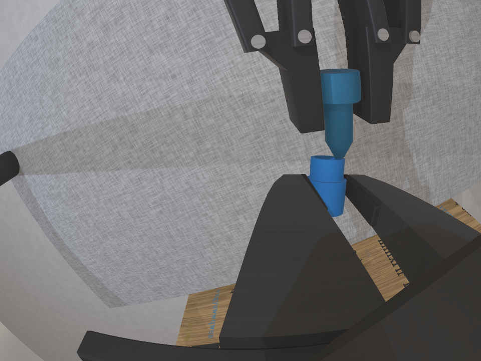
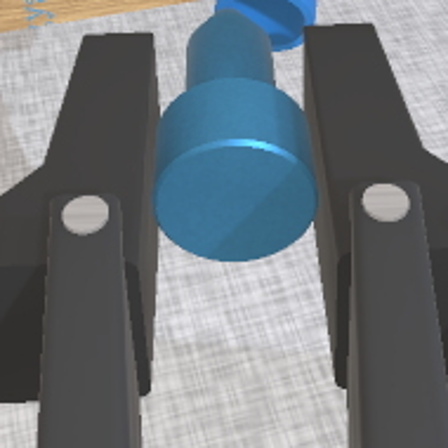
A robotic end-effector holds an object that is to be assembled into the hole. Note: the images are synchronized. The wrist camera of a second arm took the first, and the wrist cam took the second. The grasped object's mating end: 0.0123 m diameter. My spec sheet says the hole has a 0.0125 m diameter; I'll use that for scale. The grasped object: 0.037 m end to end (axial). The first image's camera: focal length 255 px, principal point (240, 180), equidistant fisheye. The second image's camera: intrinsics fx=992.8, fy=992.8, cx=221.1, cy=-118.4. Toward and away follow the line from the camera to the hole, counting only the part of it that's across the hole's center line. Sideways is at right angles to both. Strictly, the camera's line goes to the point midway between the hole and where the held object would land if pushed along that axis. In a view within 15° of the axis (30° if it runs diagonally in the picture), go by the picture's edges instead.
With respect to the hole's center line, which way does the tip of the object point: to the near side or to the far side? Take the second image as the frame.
far side
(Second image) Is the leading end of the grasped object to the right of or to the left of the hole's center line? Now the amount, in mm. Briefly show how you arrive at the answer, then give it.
Tip at (227, 21), hole at (263, 20)
Gap along the axis ≈ 0.9 mm
Pushed straight in, it lands at (228, 16)
Its miss has a component of 35.4 px left
Scale that way ≈ 6.68 px/mm
Offset = 35.4 / 6.68 = 5.3 mm
Answer: 5.3 mm left
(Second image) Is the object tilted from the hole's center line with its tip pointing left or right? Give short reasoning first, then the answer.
Tip at (227, 21)
30 mm back along its center line: (233, 164)
If it were straight, that would be at (195, 205)
The difference has a component of 32.0 px right
At about 7.99 px/mm, that's 32.0 / 7.99 = 4.0 mm
Its tail end leans asin(4.0 / 30) = 8° that way, so its tip points left
Answer: left
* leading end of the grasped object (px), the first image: (339, 155)
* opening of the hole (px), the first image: (327, 157)
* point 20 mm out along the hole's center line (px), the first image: (329, 111)
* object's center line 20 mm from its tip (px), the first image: (338, 111)
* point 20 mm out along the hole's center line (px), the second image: (247, 136)
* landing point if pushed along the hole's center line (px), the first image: (339, 158)
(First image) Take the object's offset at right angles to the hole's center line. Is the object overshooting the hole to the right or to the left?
right
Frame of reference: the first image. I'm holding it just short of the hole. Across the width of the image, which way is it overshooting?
To the right.
